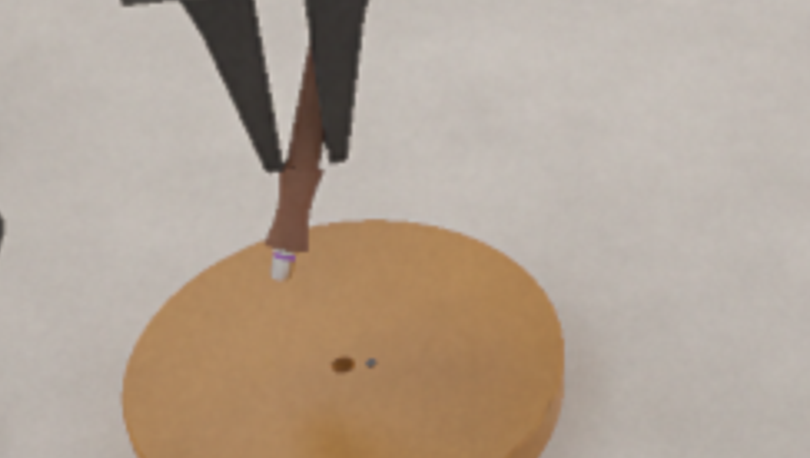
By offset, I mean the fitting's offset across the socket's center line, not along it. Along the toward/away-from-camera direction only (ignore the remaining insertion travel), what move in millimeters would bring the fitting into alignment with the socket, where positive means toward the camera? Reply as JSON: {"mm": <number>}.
{"mm": 5.0}
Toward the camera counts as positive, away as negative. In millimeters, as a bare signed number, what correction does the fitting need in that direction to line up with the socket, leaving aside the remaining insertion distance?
5.0
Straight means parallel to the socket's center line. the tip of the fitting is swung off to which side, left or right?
left
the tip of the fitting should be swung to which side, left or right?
right
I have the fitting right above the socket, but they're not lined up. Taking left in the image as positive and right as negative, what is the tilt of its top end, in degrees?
-20°
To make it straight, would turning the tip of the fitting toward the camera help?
No
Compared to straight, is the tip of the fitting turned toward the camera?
Yes
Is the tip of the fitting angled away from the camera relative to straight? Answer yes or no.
no
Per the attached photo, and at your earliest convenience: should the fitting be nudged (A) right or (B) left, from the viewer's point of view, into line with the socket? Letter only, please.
A
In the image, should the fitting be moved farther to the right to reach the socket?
Yes
